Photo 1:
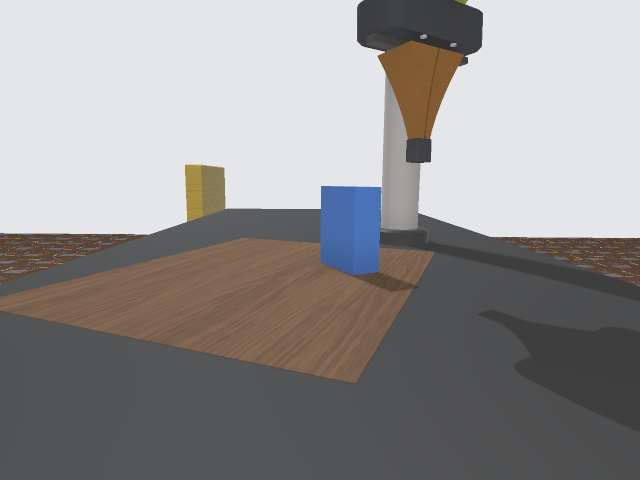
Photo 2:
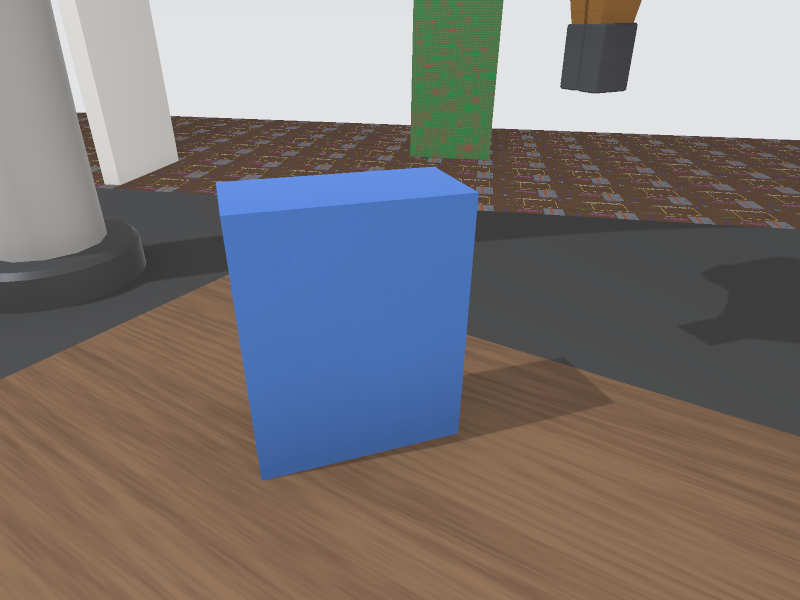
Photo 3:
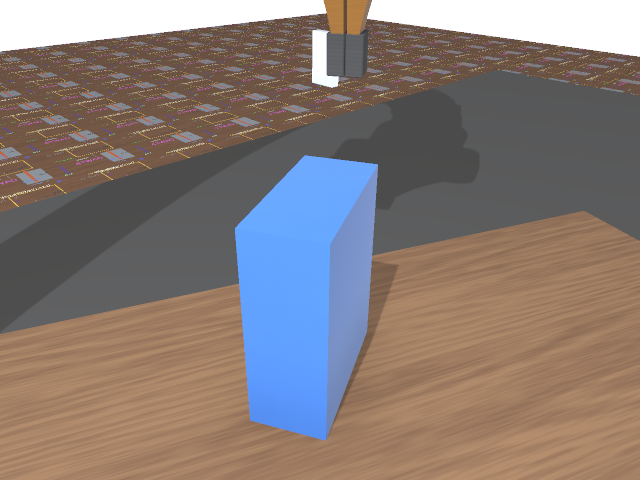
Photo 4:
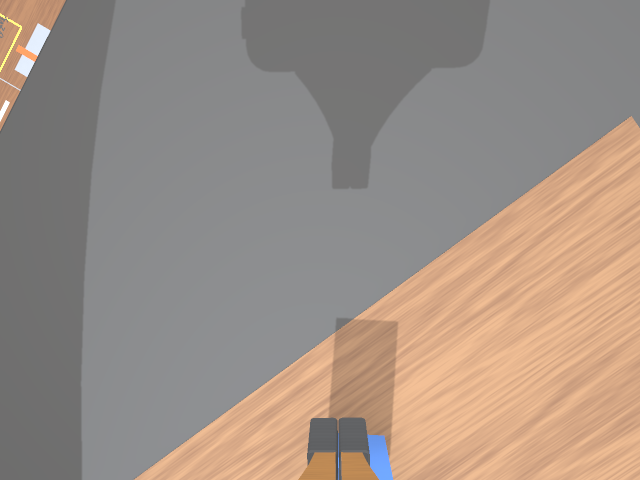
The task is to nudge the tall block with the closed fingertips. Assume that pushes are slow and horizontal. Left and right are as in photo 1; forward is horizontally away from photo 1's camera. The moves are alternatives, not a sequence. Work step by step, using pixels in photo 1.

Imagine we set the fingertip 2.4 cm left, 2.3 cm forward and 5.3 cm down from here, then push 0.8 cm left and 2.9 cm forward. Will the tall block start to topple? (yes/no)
Center of mass: [348, 227]
Path: [383, 220] to [371, 217]
The push is 5.5 cm up, and the edge of the base is 3.4 cm past the center of mass.
Tipping takes table friction over about 0.6, and most tables have less.
Answer: no

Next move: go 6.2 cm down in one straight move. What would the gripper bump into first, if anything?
Path of the gripper's tip: [418, 162] to [415, 233]
Height above the table: 10.8 cm to 4.7 cm
Nothing is in the way.
Answer: Nothing
